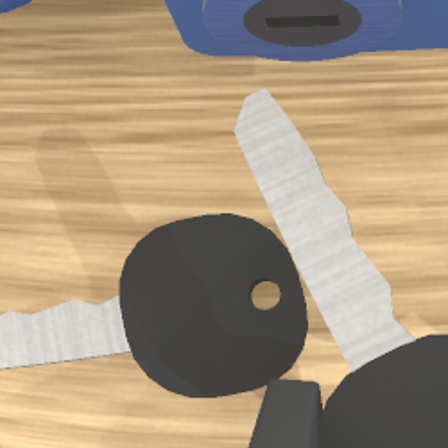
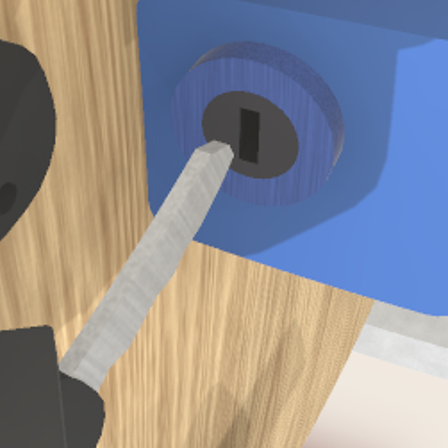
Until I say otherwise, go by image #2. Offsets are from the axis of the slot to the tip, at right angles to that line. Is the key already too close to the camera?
Yes
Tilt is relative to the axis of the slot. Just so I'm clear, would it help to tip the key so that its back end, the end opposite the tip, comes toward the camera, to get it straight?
Yes
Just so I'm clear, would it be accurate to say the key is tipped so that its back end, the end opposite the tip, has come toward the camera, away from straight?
No
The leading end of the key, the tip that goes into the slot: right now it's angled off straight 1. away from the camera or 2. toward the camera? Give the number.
2
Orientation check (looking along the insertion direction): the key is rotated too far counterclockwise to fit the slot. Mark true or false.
True
